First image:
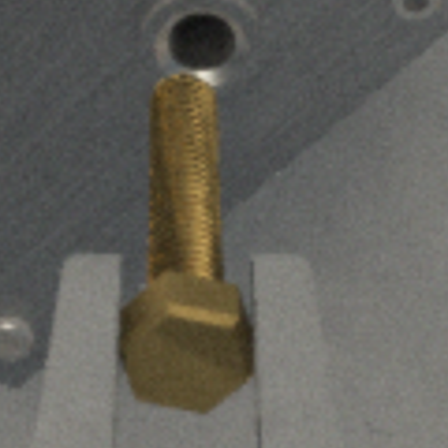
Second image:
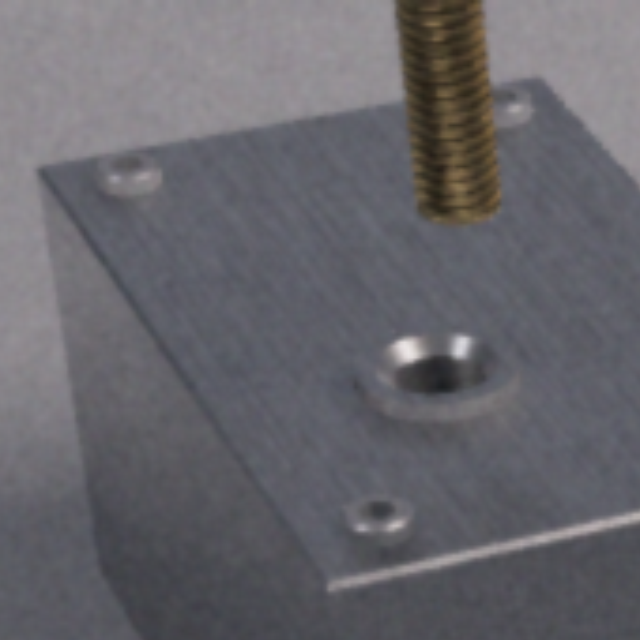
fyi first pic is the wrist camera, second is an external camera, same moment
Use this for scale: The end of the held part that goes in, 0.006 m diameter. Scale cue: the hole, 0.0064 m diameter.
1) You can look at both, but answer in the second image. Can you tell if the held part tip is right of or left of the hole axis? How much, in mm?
Right, 2 mm
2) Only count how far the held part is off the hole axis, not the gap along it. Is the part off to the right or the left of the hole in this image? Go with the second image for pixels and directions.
The right
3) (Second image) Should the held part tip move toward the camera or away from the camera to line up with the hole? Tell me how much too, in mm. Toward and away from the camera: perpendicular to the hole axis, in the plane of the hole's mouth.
Toward, 1 mm
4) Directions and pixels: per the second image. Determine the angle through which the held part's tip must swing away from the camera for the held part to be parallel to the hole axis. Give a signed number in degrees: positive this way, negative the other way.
0
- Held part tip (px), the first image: (183, 100)
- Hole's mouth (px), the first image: (201, 48)
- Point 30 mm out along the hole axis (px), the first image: (203, 246)
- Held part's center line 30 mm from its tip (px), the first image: (186, 321)
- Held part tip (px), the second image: (458, 207)
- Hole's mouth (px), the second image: (437, 363)
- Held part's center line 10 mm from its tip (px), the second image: (445, 73)
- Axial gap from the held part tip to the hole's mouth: 12 mm
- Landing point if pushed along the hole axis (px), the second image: (472, 357)
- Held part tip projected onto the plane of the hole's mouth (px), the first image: (183, 30)
